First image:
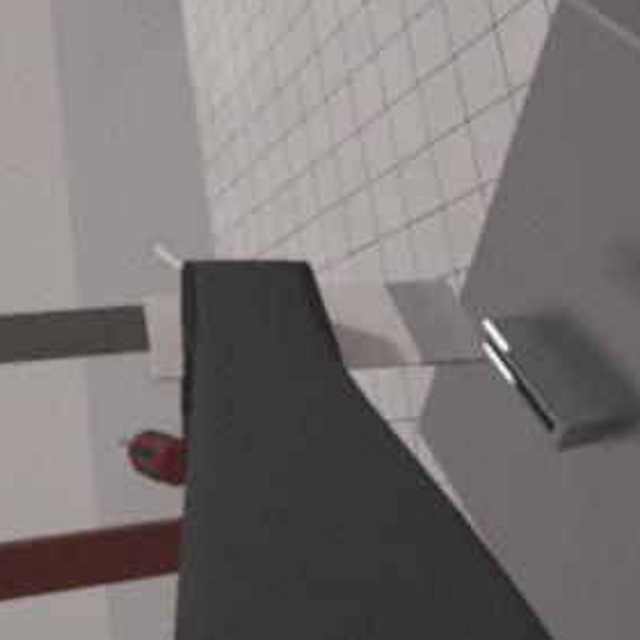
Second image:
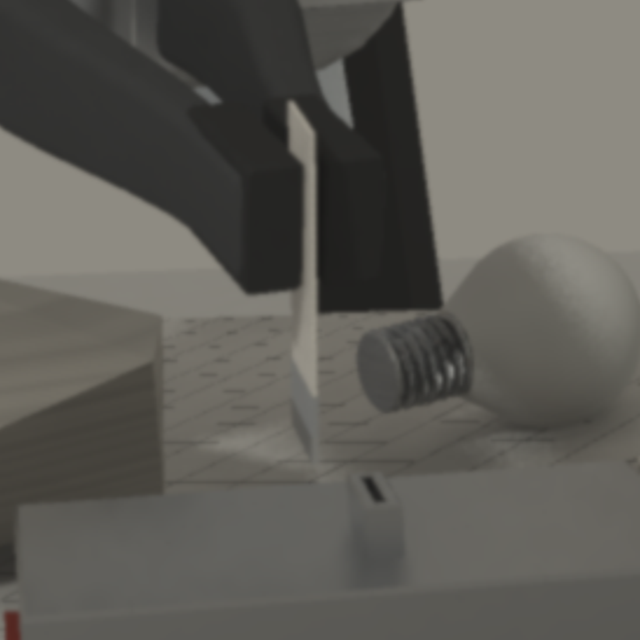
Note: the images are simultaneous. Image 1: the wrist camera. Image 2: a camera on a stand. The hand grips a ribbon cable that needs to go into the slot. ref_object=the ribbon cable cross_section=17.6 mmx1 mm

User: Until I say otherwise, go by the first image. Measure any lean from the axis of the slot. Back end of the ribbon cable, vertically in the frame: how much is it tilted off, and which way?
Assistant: 6°, up
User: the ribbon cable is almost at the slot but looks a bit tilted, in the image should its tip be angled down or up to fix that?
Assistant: its tip should be angled up.
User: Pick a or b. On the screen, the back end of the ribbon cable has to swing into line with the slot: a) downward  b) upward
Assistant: a
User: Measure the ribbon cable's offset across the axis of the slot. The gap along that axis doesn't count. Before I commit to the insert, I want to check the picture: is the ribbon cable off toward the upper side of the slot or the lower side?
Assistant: It's off toward the upper side in the picture.
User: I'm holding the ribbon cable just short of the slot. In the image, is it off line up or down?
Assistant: up
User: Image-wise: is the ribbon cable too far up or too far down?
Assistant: Too far up
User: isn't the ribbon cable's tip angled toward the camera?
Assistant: yes
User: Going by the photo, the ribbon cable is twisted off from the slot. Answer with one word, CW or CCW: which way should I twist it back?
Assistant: CW
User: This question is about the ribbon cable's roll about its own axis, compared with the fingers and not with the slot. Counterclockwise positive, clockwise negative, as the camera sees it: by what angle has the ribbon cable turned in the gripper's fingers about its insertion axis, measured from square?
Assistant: -11°
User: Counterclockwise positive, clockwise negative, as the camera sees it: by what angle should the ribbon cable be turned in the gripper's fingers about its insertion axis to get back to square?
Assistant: 11°
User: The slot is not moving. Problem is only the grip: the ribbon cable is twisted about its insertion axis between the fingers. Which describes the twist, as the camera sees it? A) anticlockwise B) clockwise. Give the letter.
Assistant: B
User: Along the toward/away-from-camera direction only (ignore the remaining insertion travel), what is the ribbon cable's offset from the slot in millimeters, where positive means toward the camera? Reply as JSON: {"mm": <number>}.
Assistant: {"mm": 4.3}
